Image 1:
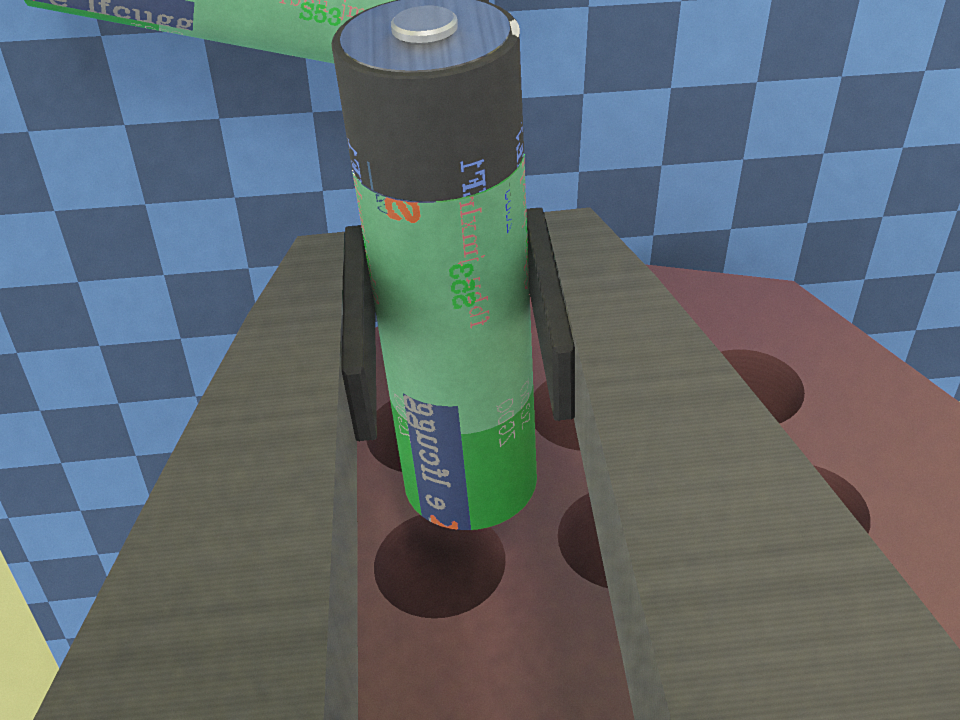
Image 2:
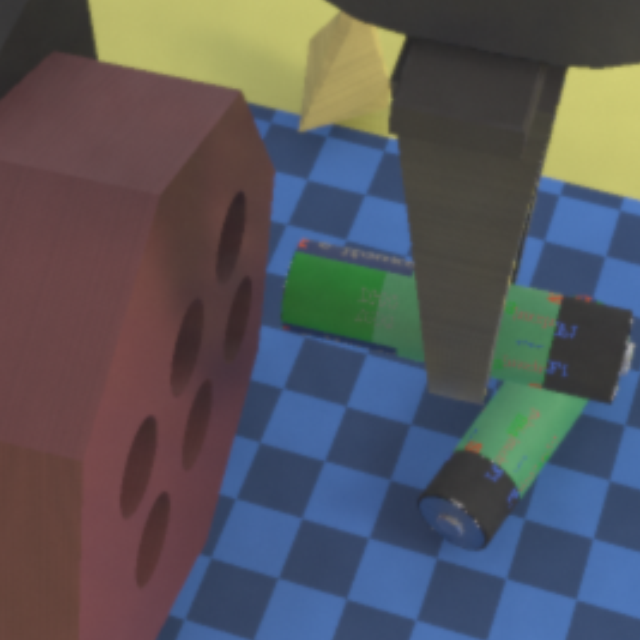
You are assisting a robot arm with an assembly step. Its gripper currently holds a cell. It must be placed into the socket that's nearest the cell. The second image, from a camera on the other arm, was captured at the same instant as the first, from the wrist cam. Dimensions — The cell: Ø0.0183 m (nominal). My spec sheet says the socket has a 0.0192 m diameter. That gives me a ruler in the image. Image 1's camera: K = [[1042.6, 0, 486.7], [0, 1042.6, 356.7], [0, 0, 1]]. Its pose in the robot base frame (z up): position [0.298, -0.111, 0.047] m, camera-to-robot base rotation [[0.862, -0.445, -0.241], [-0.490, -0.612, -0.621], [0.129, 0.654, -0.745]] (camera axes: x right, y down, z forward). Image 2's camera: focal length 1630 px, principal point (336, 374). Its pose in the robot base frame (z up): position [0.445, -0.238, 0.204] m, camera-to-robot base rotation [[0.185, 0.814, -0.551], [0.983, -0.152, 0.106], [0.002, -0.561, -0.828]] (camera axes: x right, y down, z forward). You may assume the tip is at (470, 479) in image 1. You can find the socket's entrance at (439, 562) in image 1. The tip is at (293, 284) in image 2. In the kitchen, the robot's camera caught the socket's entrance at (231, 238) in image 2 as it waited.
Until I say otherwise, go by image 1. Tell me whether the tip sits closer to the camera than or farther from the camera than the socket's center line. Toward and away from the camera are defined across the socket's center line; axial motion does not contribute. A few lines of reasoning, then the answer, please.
Image 1: tip at (470, 479), socket at (439, 562)
Image 2: tip at (293, 284), socket at (231, 238)
Let g be the gap along the axis, d the offset away from image 1's camera, and s the offset to the right in image 1
s ≈ 5.8 mm
In image 1 it looks 10.4 mm out along the axis: 0.61 g + 0.79 d - 0.02 s = 10.4
In image 2 it looks 13.5 mm out along the axis: 0.97 g + 0.18 d - 0.14 s = 13.5
Solving: g = 14.3 mm, d = 2.2 mm
Answer: Farther
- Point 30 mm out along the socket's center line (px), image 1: (418, 415)
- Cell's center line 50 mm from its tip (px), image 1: (438, 165)
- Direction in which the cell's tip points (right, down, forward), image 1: [0.06, 0.75, 0.66]
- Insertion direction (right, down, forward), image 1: [0.06, 0.75, 0.66]
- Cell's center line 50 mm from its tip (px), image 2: (545, 340)
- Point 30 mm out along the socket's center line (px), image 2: (378, 271)
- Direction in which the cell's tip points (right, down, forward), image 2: [-0.96, -0.22, 0.15]
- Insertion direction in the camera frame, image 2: [-0.96, -0.22, 0.15]
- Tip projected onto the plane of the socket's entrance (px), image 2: (223, 268)
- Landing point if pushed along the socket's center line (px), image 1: (477, 544)
